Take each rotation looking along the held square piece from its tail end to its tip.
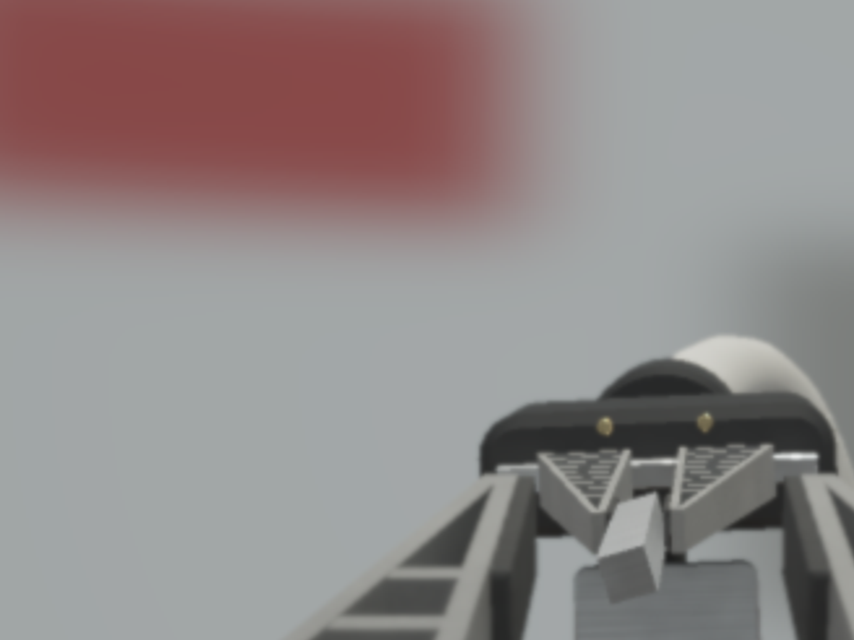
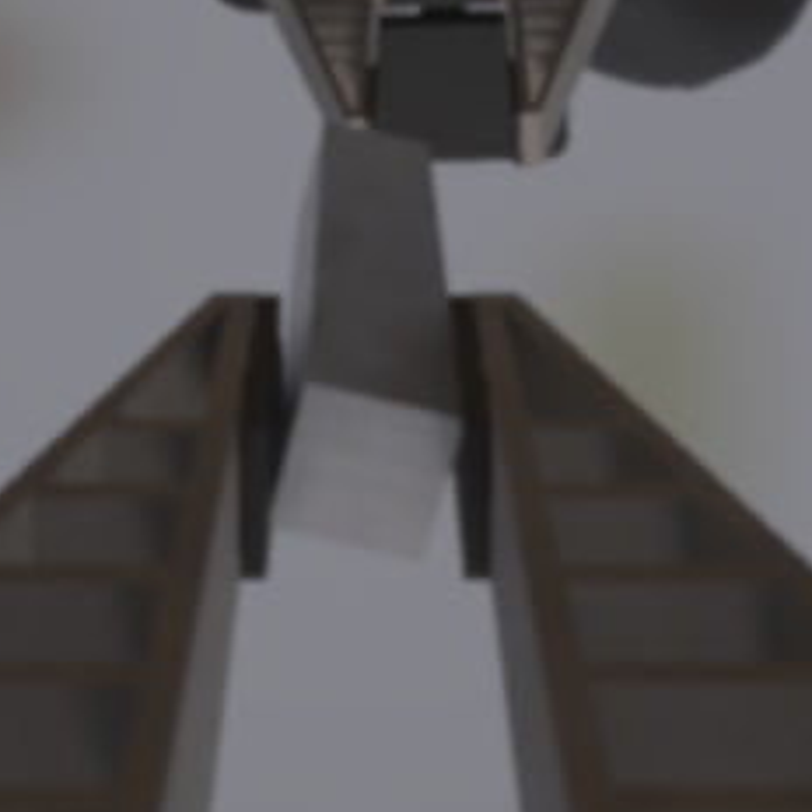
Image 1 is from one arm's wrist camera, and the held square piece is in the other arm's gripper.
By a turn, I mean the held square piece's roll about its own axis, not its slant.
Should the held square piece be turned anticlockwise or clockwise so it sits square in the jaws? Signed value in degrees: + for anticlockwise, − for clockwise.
14

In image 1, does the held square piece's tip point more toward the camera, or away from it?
toward

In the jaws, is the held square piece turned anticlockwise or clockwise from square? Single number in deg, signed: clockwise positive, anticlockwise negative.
14
